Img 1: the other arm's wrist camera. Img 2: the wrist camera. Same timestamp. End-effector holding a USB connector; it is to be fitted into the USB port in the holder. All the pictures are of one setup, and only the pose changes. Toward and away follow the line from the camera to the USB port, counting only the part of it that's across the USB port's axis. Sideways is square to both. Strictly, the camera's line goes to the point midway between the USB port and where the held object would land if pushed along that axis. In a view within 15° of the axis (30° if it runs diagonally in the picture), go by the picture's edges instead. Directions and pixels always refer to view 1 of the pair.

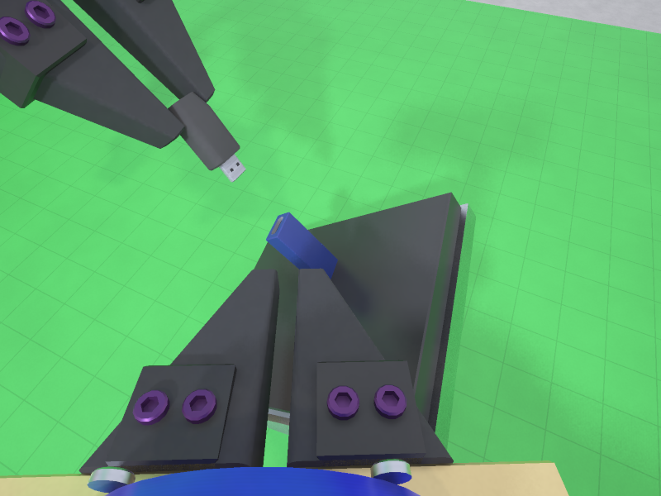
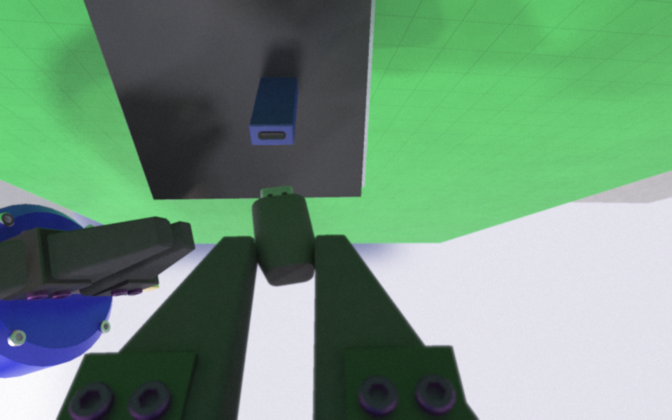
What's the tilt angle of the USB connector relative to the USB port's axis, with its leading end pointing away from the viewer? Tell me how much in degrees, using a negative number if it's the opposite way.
-5.9

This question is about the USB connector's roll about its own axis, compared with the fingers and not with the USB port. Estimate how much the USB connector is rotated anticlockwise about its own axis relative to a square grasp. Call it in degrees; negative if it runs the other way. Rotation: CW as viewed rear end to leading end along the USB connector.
0.0

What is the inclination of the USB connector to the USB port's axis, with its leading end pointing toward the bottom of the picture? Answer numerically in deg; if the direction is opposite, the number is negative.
8.4

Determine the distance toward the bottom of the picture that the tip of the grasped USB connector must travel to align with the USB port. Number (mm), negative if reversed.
3.6

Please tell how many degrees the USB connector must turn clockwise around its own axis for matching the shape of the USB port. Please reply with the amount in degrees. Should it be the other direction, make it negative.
0.0
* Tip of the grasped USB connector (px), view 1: (238, 176)
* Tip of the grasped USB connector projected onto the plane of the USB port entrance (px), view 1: (283, 218)
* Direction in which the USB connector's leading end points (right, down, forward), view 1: [0.53, 0.73, 0.44]
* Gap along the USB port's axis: 23.3 mm

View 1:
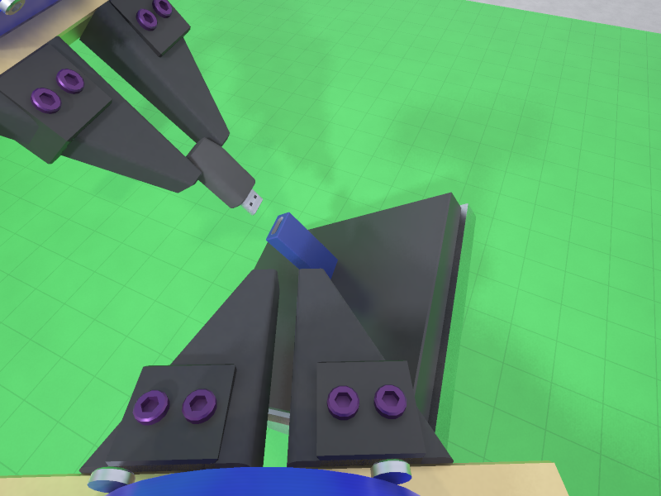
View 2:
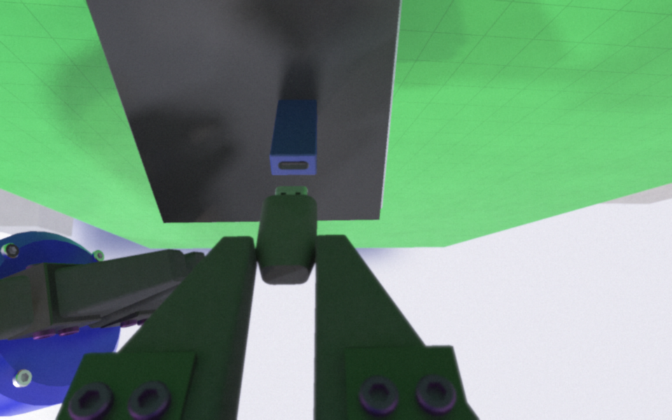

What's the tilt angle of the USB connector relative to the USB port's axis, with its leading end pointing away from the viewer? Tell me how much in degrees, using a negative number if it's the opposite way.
0.0

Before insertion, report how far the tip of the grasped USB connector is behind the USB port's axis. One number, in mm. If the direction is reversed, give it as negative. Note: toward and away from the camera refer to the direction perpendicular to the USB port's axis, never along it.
0.0

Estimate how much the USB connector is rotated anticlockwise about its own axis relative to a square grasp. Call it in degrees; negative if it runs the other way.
0.0

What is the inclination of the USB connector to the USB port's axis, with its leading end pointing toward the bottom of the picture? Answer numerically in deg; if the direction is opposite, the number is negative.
0.0

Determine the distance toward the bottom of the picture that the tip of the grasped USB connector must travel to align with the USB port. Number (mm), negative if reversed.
0.0

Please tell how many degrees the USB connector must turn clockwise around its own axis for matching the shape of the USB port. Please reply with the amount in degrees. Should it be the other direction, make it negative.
0.0
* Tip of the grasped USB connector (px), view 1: (257, 207)
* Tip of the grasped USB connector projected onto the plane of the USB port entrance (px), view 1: (277, 225)
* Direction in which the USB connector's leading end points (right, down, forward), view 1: [0.60, 0.59, 0.54]
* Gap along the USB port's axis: 10.6 mm
